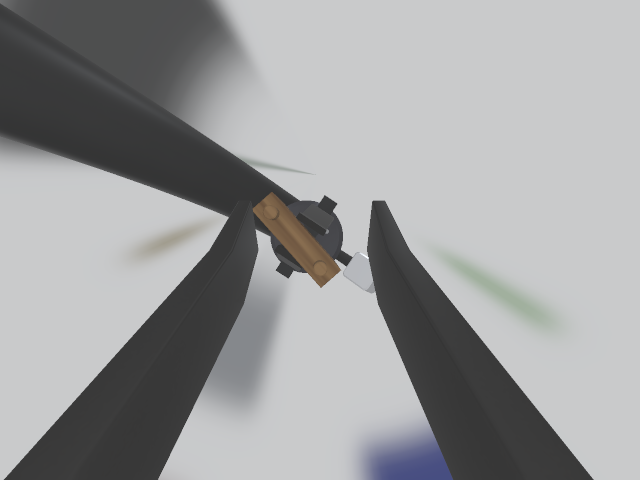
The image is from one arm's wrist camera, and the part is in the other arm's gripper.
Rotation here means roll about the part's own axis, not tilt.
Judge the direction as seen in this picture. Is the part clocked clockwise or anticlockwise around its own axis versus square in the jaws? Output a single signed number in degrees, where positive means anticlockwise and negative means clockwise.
-15.4
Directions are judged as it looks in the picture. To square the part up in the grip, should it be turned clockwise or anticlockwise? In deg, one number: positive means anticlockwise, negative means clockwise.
+15.4
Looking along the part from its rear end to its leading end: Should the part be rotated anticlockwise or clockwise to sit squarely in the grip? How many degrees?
15.4° clockwise
